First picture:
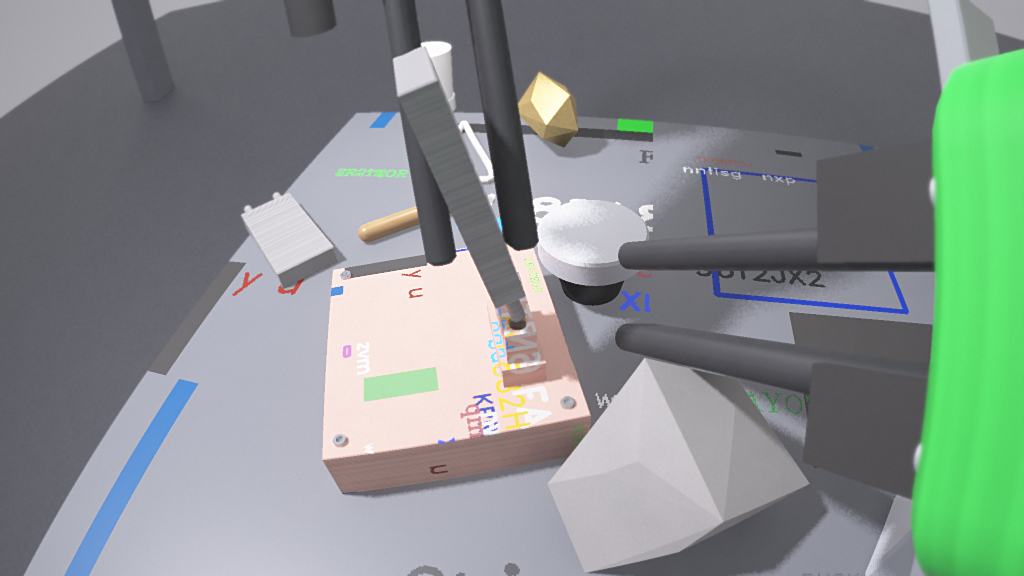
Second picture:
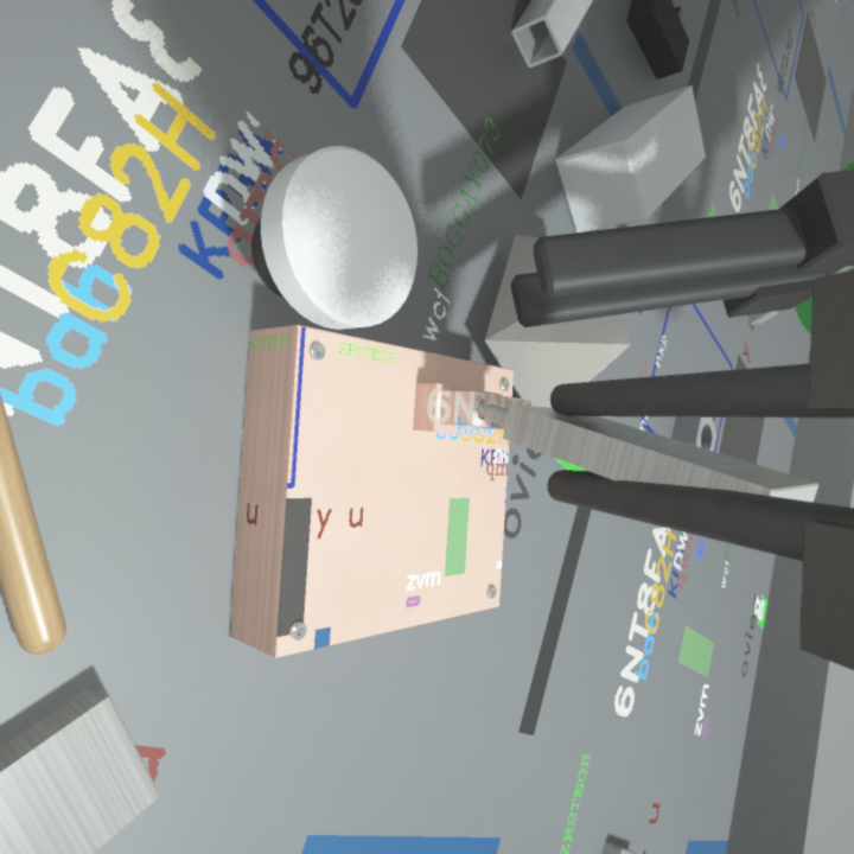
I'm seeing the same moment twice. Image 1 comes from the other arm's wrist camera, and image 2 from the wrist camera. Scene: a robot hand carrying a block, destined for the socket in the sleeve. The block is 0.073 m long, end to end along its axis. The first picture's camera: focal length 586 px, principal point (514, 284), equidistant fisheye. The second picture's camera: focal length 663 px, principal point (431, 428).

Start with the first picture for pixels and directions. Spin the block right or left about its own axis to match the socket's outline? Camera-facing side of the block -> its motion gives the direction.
left
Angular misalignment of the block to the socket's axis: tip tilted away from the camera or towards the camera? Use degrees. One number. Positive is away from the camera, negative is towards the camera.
0
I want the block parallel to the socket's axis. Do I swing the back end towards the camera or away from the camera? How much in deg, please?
0°
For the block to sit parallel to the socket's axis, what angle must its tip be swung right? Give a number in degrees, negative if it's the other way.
-14
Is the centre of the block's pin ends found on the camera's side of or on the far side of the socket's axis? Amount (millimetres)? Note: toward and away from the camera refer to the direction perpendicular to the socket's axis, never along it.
0 mm
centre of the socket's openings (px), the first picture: (512, 302)
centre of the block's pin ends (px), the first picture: (511, 298)
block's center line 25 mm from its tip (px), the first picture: (483, 232)
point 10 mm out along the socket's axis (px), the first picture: (510, 276)
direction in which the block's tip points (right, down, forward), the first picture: [0.30, 0.71, 0.64]
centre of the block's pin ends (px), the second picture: (508, 412)
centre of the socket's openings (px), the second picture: (503, 412)
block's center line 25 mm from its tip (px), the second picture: (585, 438)
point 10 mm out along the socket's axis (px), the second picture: (534, 412)
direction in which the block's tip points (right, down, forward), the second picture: [-0.68, -0.27, 0.69]
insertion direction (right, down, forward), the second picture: [-0.73, -0.03, 0.68]
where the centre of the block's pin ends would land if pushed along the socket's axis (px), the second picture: (503, 412)
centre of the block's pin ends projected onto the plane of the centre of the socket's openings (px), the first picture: (512, 302)
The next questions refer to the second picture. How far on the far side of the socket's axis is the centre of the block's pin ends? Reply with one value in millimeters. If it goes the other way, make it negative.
0
